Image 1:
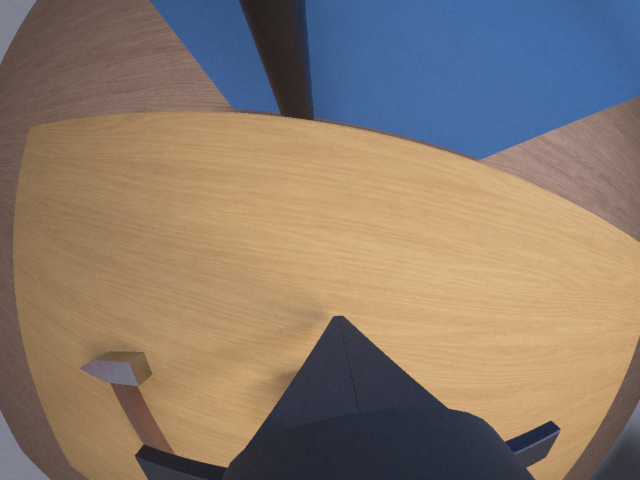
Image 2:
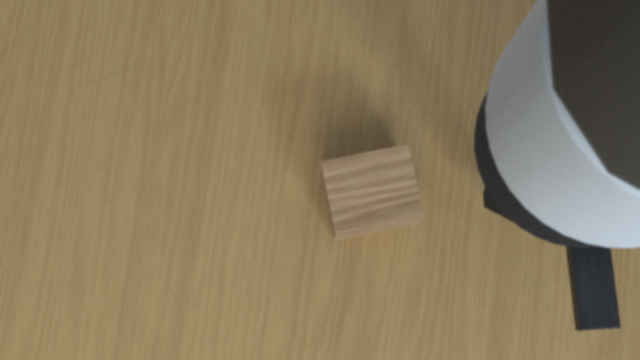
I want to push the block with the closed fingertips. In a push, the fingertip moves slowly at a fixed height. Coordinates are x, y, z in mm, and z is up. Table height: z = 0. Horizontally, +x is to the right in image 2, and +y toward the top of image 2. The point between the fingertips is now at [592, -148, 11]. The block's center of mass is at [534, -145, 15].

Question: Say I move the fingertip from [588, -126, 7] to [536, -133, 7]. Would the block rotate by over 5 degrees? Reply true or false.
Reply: true
